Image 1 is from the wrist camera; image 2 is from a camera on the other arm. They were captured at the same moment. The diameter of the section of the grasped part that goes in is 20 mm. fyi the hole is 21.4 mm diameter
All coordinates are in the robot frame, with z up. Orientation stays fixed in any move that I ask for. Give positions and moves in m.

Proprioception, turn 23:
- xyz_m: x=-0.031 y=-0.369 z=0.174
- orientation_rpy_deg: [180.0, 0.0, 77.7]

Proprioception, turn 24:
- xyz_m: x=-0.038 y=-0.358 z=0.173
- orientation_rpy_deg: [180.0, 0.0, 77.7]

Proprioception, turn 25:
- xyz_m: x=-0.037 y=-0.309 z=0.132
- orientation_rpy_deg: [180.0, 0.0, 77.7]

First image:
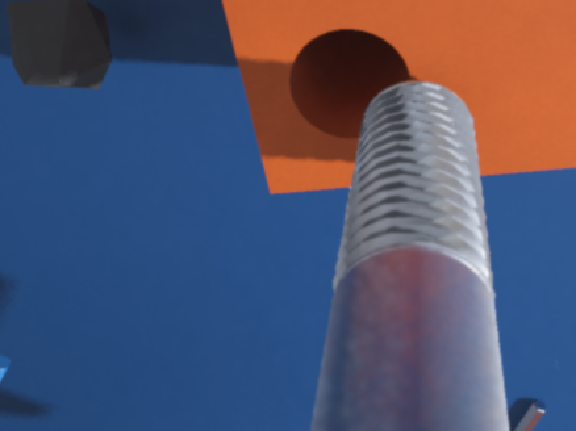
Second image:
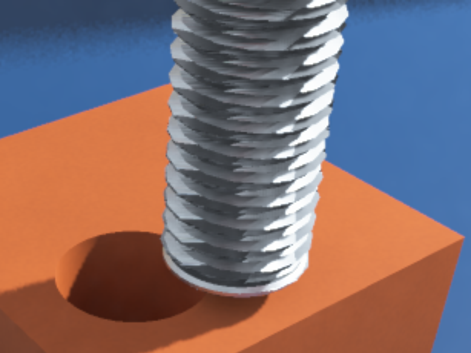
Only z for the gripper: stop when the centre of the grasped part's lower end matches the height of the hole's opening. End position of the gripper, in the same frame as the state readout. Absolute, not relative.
x=-0.037 y=-0.309 z=0.129
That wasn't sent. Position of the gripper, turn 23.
x=-0.031 y=-0.369 z=0.174
